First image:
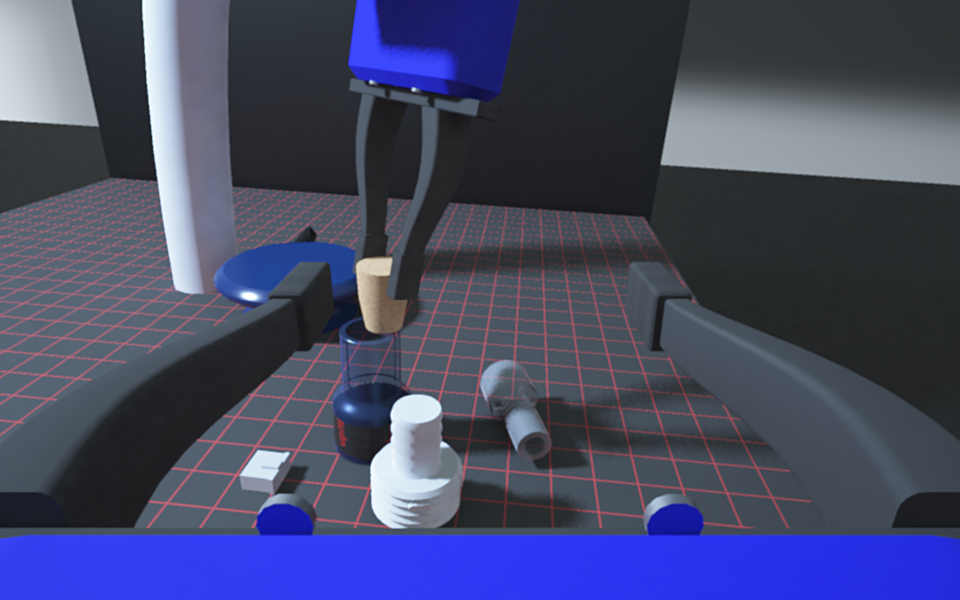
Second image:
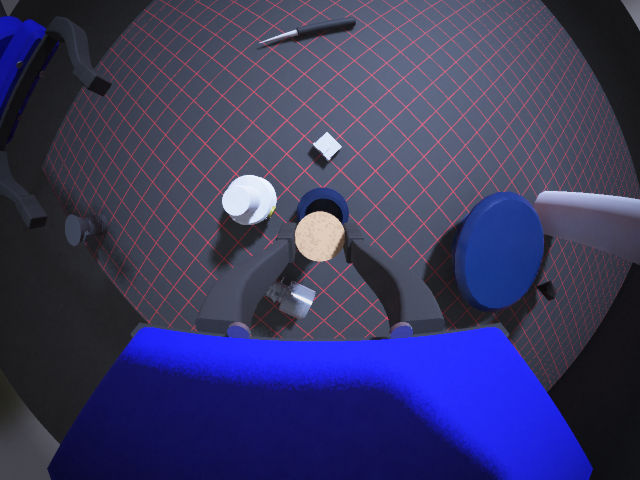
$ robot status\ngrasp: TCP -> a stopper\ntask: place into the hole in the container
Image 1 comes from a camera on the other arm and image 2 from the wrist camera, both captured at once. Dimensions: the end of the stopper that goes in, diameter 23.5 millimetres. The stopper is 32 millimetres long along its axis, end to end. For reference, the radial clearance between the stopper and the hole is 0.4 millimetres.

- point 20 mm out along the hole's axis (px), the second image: [323, 221]
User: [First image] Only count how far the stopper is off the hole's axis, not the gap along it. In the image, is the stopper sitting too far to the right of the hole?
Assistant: Yes
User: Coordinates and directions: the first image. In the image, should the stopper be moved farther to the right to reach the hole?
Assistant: No
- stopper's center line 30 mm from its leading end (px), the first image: [383, 269]
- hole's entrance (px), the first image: [370, 329]
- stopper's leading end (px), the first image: [384, 325]
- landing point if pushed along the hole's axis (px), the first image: [384, 327]
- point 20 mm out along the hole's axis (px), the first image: [369, 292]
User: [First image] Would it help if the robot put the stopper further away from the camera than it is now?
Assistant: No
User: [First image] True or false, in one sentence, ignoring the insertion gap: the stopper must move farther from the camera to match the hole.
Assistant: False, it must not move farther from the camera.
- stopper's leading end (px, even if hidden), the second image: [320, 229]
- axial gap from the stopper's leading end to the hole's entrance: 1.4 mm
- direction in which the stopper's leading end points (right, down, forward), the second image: [0.00, -0.17, 0.99]
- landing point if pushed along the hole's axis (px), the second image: [320, 228]
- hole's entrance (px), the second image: [323, 218]
